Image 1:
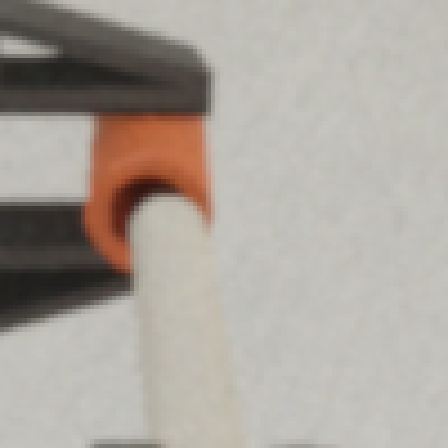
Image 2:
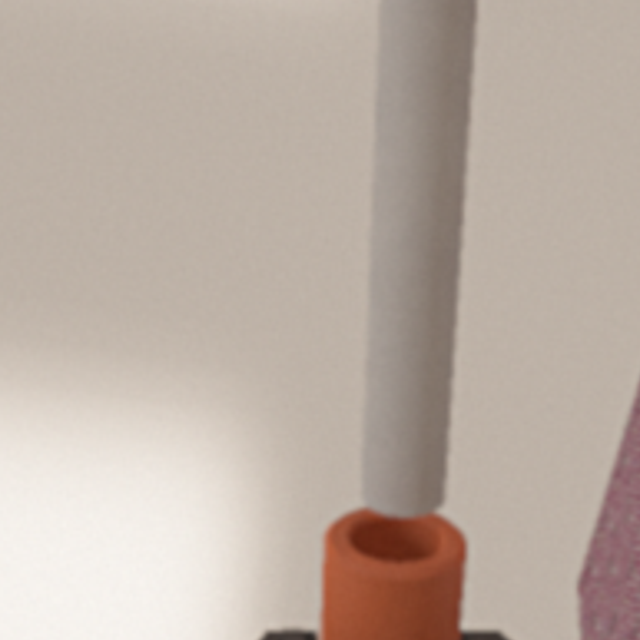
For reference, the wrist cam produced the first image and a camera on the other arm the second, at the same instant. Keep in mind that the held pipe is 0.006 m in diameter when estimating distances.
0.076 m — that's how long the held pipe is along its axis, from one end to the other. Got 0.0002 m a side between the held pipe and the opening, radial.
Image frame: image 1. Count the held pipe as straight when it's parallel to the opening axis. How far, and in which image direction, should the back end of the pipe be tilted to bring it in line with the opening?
2° to the left
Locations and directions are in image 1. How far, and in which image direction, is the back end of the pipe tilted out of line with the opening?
2° to the right
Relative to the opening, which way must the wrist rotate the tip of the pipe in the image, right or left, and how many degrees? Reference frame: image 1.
Right, 2 degrees
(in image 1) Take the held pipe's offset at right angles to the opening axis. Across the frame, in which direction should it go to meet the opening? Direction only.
left
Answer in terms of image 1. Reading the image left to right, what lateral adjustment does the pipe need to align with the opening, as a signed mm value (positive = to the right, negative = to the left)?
-1 mm
